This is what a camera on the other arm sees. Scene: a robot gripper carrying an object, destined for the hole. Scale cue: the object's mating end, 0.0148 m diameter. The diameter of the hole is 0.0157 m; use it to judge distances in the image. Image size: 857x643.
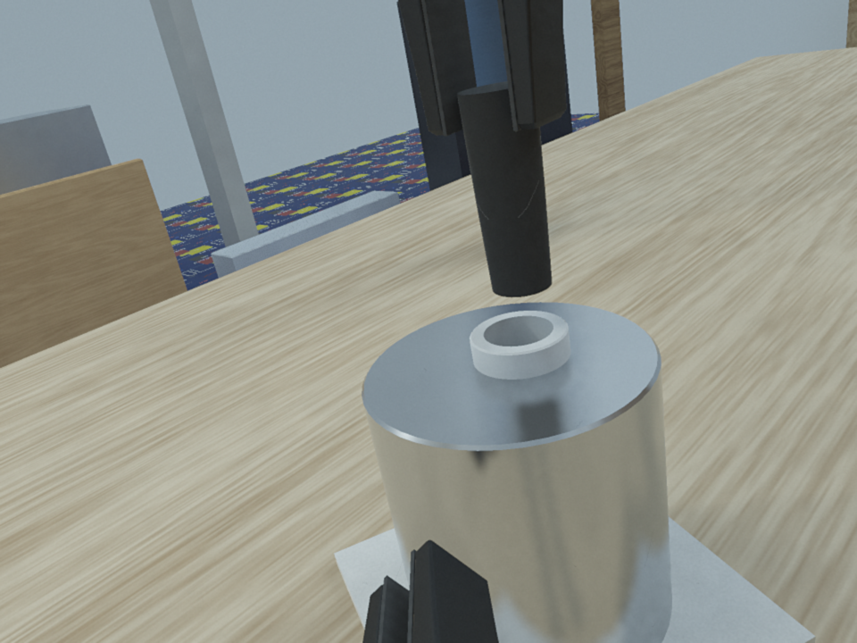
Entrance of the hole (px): (518, 330)
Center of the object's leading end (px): (522, 285)
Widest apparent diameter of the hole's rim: 70 px
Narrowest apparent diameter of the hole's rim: 30 px
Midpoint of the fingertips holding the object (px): (496, 126)
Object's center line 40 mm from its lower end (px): (497, 99)
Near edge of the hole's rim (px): (519, 346)
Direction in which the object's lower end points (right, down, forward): [0.17, 0.90, 0.39]
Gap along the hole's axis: 9.4 mm
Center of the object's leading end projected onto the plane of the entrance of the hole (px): (526, 323)
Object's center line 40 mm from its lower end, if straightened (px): (497, 99)
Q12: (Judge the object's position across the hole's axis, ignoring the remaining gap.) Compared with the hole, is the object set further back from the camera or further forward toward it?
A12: Further back
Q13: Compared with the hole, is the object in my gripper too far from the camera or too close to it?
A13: It's too far from the camera.
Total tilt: 0°
